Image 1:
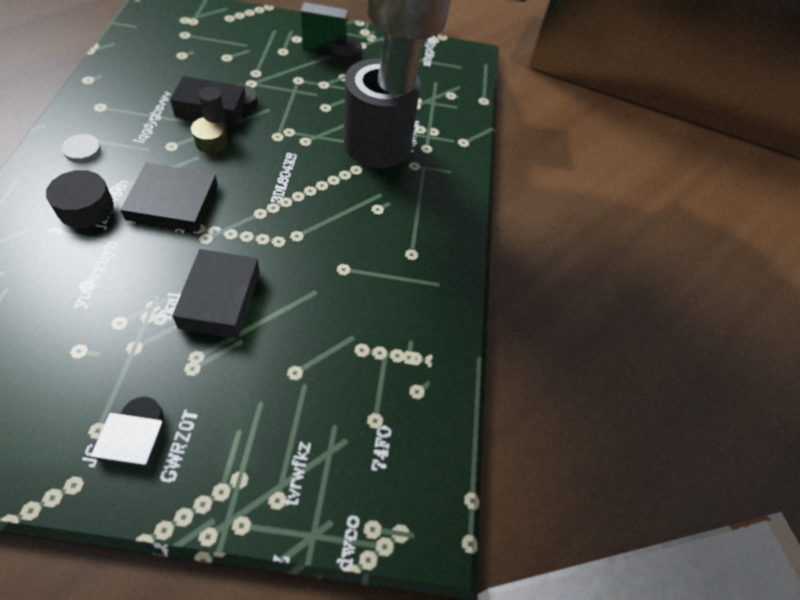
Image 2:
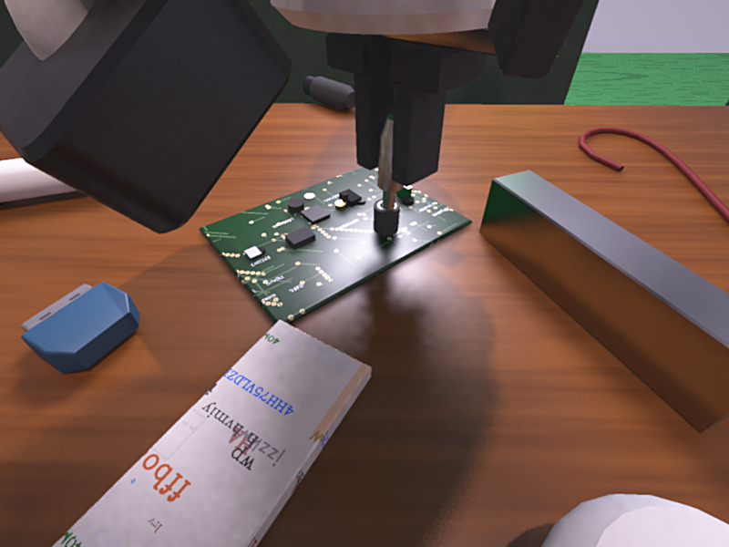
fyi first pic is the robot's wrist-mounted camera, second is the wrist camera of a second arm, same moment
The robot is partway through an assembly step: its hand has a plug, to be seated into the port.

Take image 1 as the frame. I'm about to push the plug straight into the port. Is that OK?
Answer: No. Tilt the plug's upper end 2 deg left, pivoting on its leading end. Shift the plug 2.0 mm left and 1.3 mm farther from the camera. Then slide it straight in.
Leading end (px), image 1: (395, 87)
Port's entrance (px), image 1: (383, 81)
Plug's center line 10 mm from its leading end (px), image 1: (405, 22)
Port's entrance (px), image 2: (387, 205)
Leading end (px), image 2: (388, 207)
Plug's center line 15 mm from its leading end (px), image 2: (391, 176)
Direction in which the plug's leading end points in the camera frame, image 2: [-0.02, 0.73, 0.69]
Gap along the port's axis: 0.2 mm
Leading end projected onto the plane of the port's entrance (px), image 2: (388, 208)
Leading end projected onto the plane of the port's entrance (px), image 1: (395, 88)

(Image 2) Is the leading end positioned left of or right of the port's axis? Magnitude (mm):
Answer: Right, 0.6 mm
